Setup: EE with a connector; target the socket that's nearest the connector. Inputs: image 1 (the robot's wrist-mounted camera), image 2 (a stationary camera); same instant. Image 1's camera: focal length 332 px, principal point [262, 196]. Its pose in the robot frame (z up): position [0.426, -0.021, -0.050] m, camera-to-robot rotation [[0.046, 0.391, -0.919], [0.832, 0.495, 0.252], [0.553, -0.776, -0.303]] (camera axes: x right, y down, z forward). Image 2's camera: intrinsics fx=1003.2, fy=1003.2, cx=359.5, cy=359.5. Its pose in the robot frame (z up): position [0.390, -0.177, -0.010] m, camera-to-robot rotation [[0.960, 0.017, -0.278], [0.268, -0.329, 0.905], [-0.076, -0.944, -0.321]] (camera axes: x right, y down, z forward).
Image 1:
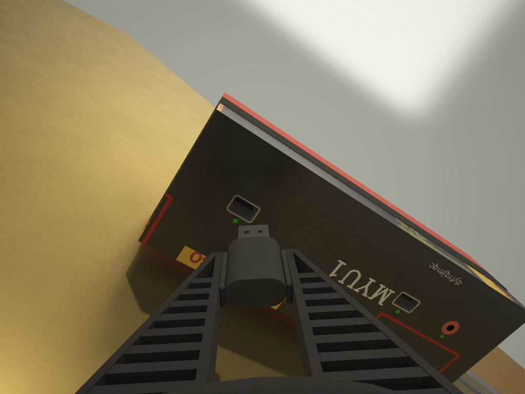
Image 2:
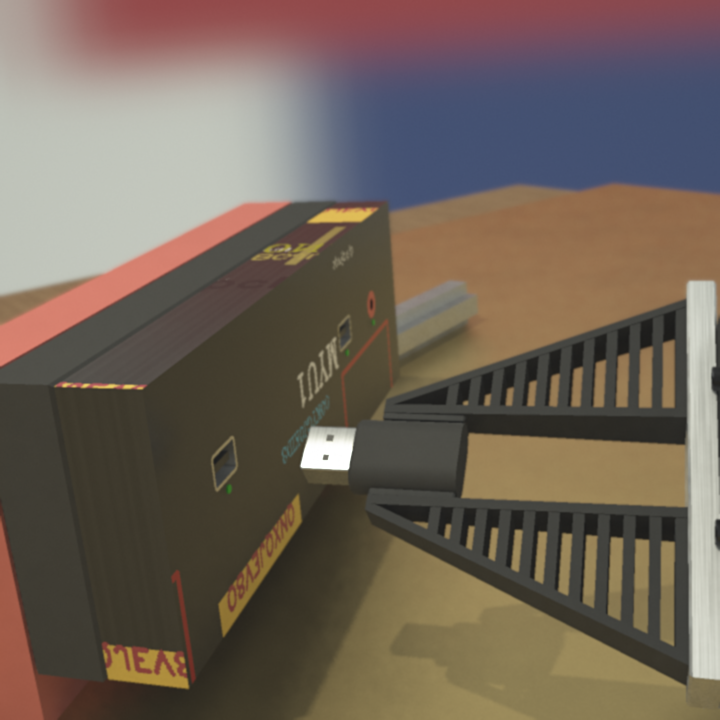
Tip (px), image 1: [253, 232]
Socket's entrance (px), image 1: [243, 209]
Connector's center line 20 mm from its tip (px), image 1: [254, 263]
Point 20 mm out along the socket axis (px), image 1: [243, 232]
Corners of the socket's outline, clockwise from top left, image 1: [236, 195], [259, 209], [250, 221], [227, 209]
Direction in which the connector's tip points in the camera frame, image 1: [-0.05, -0.39, 0.92]
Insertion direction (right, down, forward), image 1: [-0.05, -0.39, 0.92]
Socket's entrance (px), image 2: [224, 463]
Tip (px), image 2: [309, 454]
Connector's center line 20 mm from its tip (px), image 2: [396, 458]
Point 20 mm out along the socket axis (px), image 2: [309, 467]
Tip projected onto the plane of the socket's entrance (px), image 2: [230, 450]
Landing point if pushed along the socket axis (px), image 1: [252, 211]

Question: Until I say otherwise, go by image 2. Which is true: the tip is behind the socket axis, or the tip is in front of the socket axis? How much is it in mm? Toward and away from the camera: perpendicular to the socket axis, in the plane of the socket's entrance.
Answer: 2.9 mm behind

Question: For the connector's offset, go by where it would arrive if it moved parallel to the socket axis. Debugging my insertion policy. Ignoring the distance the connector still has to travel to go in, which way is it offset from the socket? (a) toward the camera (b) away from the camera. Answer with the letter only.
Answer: b

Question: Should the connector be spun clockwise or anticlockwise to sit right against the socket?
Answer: clockwise

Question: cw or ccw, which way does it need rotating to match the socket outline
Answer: cw

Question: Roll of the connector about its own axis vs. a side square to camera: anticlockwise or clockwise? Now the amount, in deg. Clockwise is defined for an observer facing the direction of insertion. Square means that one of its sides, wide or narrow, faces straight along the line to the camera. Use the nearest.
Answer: 29.6° clockwise
